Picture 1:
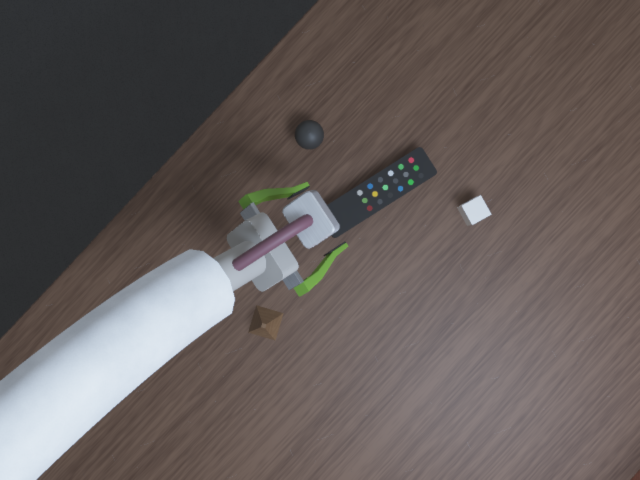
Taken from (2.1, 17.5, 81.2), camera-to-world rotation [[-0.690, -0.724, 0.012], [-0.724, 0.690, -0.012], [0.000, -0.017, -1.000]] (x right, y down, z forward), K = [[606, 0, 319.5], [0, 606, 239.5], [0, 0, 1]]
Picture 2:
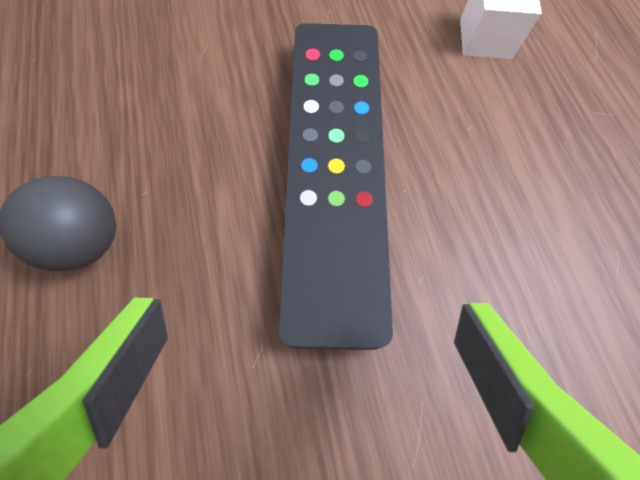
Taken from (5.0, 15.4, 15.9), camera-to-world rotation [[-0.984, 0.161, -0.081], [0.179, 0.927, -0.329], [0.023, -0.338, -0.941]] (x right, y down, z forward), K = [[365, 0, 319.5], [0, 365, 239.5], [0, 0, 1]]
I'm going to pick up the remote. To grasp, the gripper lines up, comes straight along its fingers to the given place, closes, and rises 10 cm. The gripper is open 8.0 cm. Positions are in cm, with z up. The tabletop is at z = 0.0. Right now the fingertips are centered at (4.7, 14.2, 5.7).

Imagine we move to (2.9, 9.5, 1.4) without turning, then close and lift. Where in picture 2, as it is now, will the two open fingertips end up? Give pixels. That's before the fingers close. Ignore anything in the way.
(242, 215) and (427, 218)

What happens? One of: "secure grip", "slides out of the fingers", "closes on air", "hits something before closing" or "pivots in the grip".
secure grip

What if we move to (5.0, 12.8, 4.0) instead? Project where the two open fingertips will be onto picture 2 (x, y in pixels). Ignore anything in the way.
(173, 285) and (417, 289)

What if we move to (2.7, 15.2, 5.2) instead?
(245, 345) and (528, 349)
